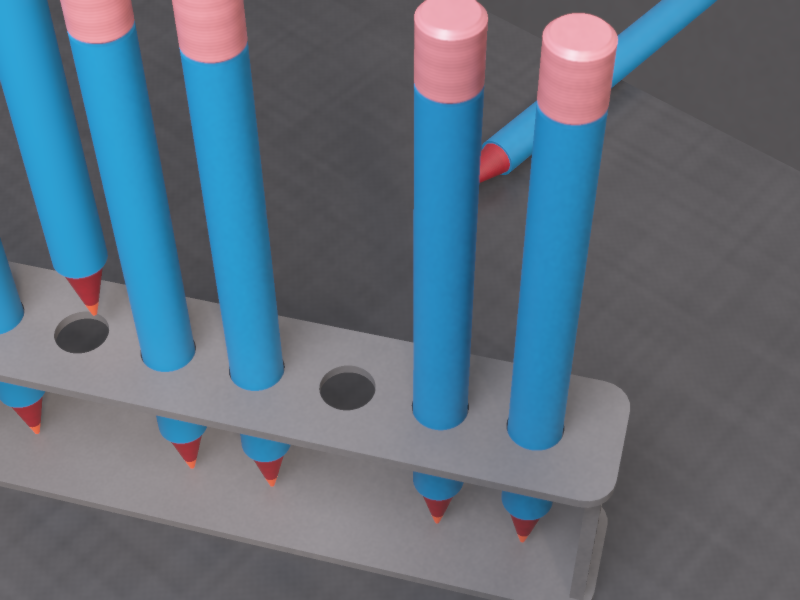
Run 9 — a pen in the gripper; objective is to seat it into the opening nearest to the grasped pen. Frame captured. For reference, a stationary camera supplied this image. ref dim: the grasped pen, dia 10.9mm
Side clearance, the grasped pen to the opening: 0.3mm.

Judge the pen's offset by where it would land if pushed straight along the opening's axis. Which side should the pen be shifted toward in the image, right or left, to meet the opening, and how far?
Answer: Left, 4 mm

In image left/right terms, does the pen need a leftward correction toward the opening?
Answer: Yes

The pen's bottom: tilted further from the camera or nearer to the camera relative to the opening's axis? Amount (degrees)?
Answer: 0.0°
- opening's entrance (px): (81, 332)
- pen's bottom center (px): (94, 313)
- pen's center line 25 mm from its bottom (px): (72, 229)
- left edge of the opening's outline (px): (54, 339)
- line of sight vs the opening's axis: 41.6°
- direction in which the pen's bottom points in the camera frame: [0.01, 0.66, 0.75]
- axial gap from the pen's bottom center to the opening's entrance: 5 mm
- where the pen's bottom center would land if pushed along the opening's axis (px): (98, 328)
